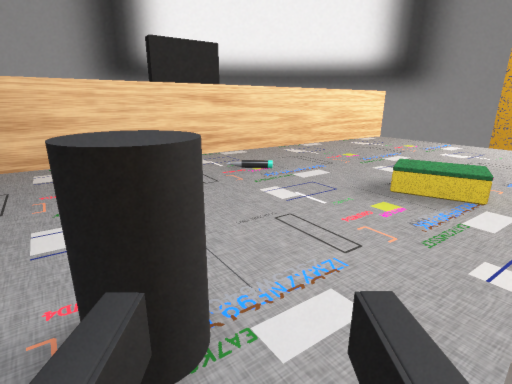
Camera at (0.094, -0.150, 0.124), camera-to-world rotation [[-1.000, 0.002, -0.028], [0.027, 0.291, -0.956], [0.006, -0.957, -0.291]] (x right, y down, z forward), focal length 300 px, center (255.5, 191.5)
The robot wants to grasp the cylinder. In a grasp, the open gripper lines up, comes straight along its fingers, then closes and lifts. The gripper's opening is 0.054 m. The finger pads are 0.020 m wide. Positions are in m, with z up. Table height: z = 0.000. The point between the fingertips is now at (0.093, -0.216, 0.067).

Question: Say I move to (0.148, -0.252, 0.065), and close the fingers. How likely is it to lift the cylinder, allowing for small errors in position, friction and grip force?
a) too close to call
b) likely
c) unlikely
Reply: c

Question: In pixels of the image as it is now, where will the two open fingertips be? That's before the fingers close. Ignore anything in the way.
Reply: (30, 261) and (175, 261)
